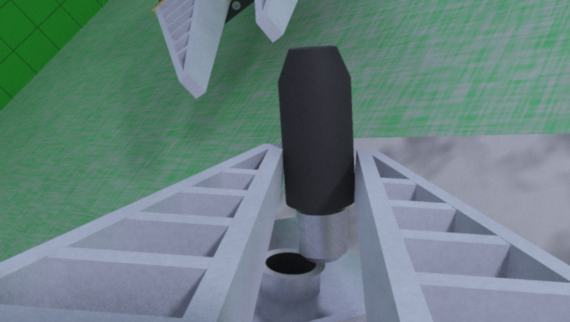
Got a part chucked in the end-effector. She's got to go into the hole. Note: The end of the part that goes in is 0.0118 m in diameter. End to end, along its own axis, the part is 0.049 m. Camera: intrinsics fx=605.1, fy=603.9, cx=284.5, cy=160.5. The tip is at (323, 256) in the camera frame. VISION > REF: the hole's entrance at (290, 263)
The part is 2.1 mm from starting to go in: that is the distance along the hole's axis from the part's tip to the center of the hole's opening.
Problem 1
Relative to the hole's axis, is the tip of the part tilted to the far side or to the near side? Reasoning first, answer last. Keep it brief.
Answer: If it were straight, the part would be seen about 65° from end-on
It's seen about 67° from end-on
Its tail end leans 67 - 65 = 2° to the far side, so its tip points to the near side
=> near side

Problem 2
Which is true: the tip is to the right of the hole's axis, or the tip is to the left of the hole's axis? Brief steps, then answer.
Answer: Tip at (323, 256), hole at (290, 263)
Gap along the axis ≈ 2.1 mm
Pushed straight in, it lands at (322, 264)
Its miss has a component of 32.1 px right
Scale that way ≈ 4.18 px/mm
Offset = 32.1 / 4.18 = 7.7 mm
=> right

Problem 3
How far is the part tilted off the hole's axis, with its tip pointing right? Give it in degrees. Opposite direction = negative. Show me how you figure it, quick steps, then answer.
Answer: Tip at (323, 256)
30 mm back along its center line: (317, 133)
If it were straight, that would be at (331, 134)
The difference has a component of 14.5 px left
At about 4.43 px/mm, that's 14.5 / 4.43 = 3.3 mm
Its tail end leans asin(3.3 / 30) = 6° that way, so its tip points right
=> 6

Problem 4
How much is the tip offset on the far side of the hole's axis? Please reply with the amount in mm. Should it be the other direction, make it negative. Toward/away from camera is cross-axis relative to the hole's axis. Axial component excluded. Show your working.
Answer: Tip at (323, 256), hole at (290, 263)
Gap along the axis ≈ 2.1 mm
Pushed straight in, it lands at (322, 264)
Its miss has a component of 1.1 px to the far side
Scale that way ≈ 1.84 px/mm
Offset = 1.1 / 1.84 = 0.6 mm
=> 0.6
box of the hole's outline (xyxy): [265, 252, 316, 275]
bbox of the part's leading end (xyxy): [306, 249, 340, 263]
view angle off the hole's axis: 64°
